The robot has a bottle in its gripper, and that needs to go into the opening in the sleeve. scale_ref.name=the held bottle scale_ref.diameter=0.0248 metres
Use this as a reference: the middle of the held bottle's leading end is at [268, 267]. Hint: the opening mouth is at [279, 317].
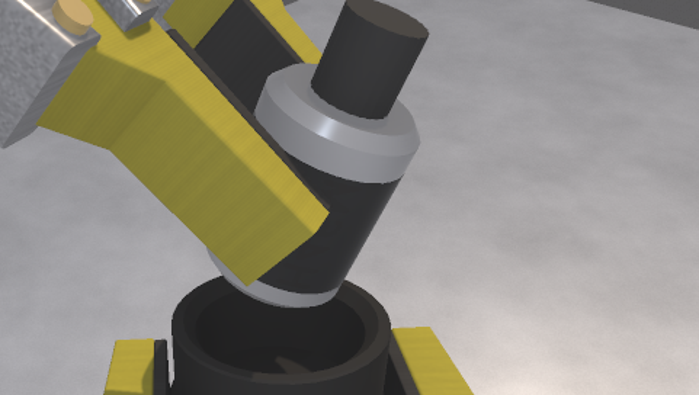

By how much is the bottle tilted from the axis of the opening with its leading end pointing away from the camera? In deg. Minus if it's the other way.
7
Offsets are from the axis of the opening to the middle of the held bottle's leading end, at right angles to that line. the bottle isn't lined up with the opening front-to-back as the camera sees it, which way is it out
back, away from the camera
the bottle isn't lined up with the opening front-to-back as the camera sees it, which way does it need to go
forward, toward the camera
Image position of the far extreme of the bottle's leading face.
[272, 237]
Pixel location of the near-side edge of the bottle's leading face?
[265, 302]
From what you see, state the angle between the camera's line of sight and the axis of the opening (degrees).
58°
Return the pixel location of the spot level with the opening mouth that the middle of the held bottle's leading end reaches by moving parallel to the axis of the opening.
[268, 299]
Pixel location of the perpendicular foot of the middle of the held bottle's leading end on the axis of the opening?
[280, 285]
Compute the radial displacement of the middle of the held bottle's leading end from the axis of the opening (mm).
6.5 mm
